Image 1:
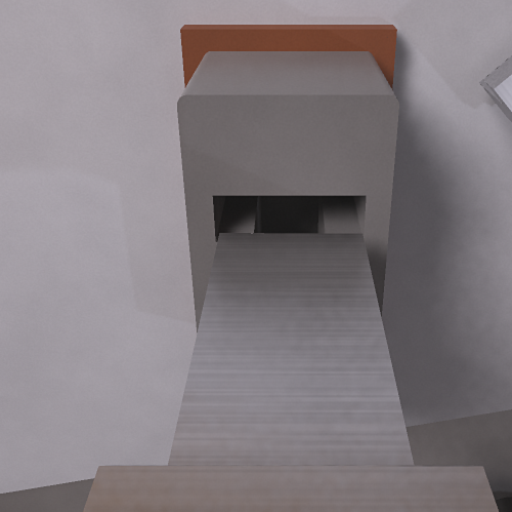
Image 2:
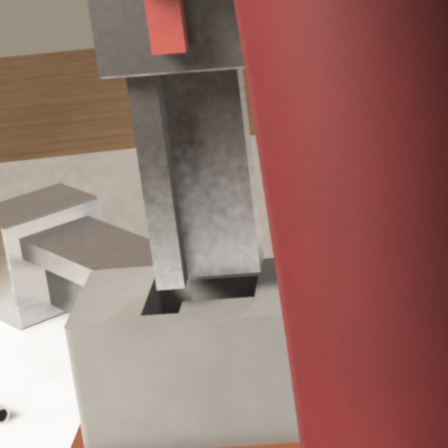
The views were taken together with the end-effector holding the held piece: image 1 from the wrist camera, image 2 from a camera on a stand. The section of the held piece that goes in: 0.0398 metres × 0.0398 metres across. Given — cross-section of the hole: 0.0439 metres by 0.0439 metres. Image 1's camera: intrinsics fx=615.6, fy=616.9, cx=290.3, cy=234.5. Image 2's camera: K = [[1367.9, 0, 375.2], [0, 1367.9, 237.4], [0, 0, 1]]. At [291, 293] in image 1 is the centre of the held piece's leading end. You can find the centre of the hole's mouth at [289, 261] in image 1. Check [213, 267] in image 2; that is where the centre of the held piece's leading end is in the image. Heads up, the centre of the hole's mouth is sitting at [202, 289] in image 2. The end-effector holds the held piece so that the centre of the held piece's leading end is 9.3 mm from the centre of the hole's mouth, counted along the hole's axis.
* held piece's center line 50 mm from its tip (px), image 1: [290, 417]
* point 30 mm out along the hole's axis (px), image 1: [289, 320]
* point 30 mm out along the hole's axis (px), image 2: [193, 220]
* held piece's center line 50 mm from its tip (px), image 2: [197, 149]
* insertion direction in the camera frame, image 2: [0.07, 0.93, 0.36]
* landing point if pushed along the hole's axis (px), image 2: [215, 288]
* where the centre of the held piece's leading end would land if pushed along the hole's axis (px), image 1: [291, 276]
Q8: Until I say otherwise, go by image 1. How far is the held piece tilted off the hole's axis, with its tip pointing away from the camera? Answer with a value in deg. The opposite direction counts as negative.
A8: 0
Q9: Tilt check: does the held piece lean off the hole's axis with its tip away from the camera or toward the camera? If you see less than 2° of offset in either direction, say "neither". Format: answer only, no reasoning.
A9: neither
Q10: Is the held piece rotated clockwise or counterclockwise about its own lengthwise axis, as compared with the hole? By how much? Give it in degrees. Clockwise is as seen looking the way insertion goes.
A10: 0°
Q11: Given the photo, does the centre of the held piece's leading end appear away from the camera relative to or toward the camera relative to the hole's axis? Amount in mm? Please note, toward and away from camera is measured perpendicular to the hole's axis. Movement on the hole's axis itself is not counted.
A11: away, 5.3 mm
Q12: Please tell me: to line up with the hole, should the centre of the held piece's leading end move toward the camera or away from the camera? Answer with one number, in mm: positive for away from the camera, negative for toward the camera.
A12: -5.3
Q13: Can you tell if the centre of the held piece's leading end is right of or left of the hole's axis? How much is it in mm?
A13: right, 0.5 mm
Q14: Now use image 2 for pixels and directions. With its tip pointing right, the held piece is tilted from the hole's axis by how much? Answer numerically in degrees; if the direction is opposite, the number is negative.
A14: 0
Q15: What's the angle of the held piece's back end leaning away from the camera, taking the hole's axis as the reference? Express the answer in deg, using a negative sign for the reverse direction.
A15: 0
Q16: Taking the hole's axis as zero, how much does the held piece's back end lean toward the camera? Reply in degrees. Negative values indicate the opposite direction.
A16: 0
